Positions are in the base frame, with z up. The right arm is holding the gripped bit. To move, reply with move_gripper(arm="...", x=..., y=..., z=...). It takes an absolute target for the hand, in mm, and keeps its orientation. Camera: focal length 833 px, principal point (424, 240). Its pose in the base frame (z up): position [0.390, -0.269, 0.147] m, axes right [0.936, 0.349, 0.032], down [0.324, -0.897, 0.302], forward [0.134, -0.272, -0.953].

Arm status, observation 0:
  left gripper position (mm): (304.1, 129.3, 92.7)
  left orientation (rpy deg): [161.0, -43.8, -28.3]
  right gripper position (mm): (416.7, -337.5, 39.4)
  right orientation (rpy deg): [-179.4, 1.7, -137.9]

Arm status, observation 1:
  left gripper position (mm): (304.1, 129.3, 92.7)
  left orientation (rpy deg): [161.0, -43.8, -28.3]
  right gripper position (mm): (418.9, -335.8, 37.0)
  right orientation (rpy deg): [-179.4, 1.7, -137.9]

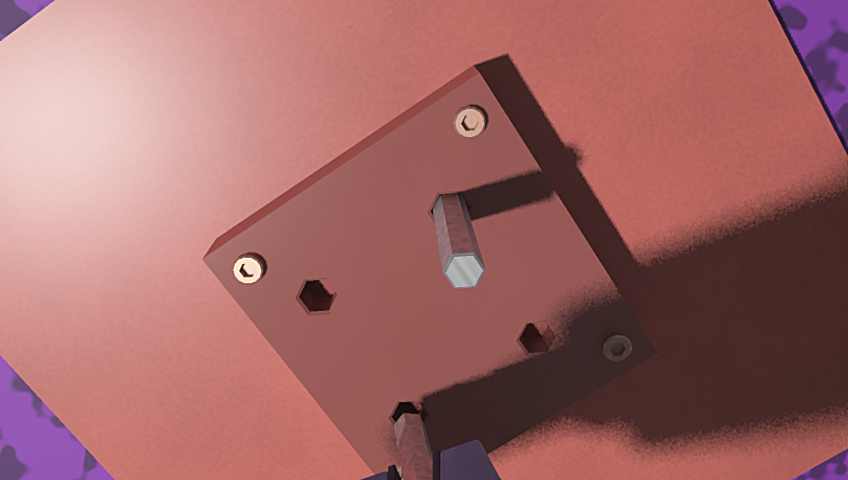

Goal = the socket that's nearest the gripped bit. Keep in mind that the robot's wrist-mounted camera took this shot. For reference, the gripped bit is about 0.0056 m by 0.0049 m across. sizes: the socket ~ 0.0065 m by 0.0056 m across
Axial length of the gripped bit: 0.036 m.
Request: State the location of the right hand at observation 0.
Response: (416.7, -337.5, 39.4)
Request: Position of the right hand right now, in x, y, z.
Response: (418.9, -335.8, 37.0)
